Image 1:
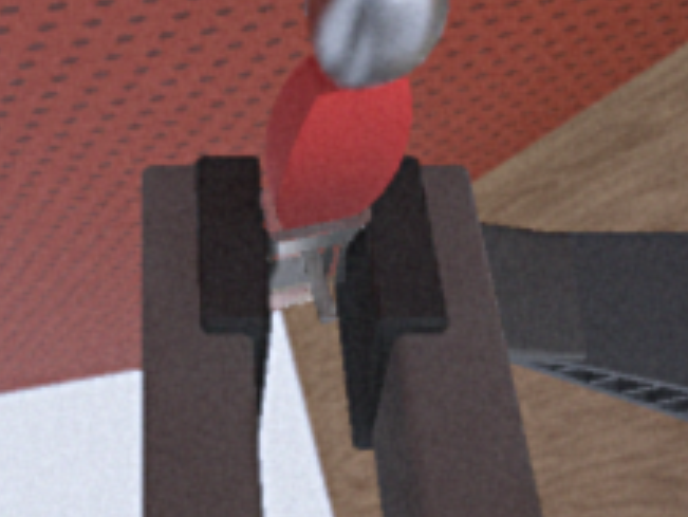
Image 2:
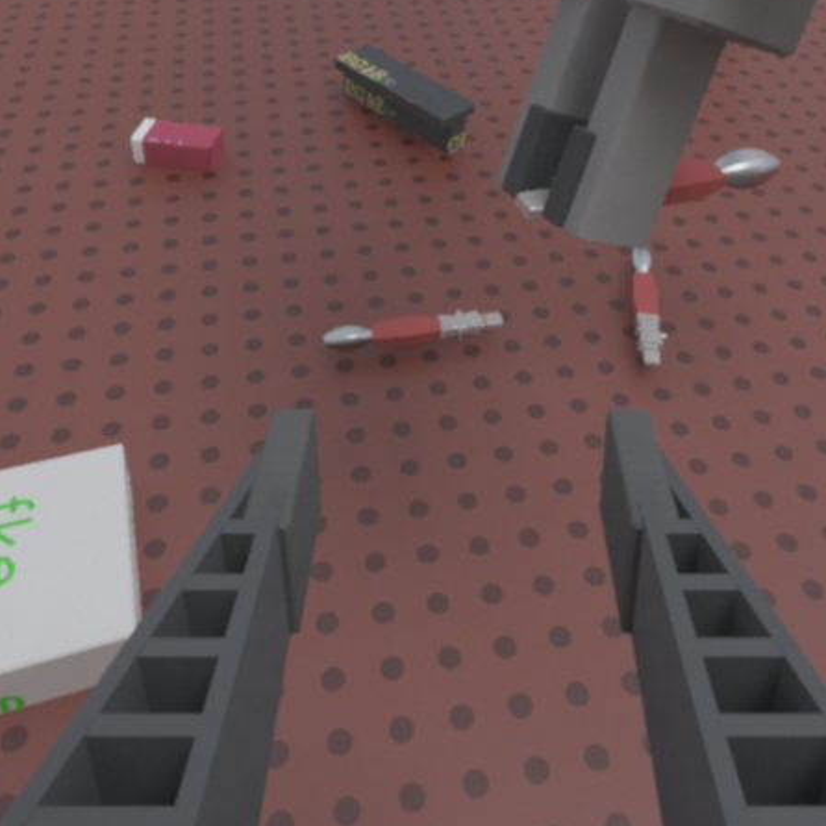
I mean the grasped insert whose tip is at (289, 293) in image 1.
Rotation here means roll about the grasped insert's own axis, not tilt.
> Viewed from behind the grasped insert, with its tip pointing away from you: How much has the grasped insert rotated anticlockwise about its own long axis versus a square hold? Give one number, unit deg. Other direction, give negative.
12
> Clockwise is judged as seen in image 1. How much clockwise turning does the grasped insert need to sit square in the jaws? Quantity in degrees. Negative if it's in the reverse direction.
12
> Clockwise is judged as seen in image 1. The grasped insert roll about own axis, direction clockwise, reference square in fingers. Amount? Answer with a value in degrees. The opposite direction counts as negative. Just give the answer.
-12
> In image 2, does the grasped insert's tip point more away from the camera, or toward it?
toward
